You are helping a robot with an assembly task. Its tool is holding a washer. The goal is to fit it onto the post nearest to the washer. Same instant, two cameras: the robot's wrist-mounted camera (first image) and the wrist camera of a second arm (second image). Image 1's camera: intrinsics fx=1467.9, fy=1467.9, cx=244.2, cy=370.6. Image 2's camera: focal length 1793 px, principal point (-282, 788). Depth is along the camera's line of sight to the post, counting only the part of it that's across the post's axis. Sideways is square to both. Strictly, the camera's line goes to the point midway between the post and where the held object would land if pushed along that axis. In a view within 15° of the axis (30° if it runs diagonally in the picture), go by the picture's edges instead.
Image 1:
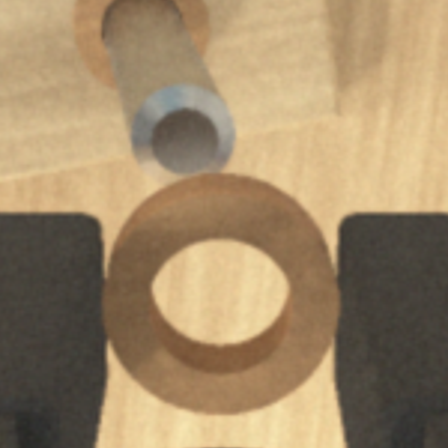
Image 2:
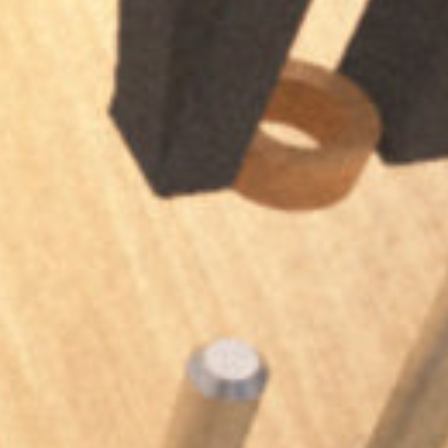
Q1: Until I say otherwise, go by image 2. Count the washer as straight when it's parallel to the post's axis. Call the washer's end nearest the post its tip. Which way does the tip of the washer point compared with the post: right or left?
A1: Left

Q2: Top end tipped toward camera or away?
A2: away

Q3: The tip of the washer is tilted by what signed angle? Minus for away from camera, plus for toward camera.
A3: +4°

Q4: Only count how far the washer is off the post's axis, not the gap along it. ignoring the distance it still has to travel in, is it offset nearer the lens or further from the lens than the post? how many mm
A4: further from the lens, 2.7 mm

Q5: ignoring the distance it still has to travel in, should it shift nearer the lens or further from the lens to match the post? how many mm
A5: nearer the lens, 2.7 mm
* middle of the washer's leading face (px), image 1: (220, 281)
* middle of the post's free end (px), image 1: (185, 141)
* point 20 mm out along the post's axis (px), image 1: (211, 210)
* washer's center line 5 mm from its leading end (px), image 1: (220, 306)
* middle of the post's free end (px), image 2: (231, 359)
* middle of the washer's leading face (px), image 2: (278, 156)
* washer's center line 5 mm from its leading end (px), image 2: (296, 115)
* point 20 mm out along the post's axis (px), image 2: (276, 226)
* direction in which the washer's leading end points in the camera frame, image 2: [-0.09, 0.50, 0.86]
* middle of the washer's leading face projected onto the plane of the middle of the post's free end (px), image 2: (219, 337)
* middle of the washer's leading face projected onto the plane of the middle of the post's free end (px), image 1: (185, 179)
